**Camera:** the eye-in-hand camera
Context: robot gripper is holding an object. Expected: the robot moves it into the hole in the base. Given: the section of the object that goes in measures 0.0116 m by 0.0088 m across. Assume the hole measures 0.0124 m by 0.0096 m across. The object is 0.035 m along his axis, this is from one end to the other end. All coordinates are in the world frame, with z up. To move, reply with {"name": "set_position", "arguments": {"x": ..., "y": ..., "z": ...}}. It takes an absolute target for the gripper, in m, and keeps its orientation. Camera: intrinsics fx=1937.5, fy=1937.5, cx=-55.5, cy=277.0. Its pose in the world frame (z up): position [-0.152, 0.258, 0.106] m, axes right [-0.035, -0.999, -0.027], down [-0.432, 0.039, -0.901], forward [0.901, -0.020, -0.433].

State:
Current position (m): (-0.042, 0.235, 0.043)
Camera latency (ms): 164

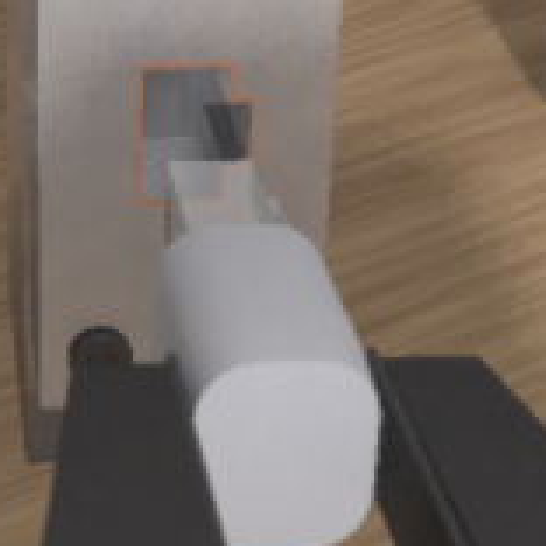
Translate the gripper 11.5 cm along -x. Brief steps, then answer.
Now at (-0.042, 0.235, 0.043)
Move by (-0.115, 0.000, 0.000)
x: -0.042 - 0.115 = -0.157
y: 0.235 + 0.000 = 0.235
z: 0.043 + 0.000 = 0.043
Answer: {"name": "set_position", "arguments": {"x": -0.157, "y": 0.235, "z": 0.043}}
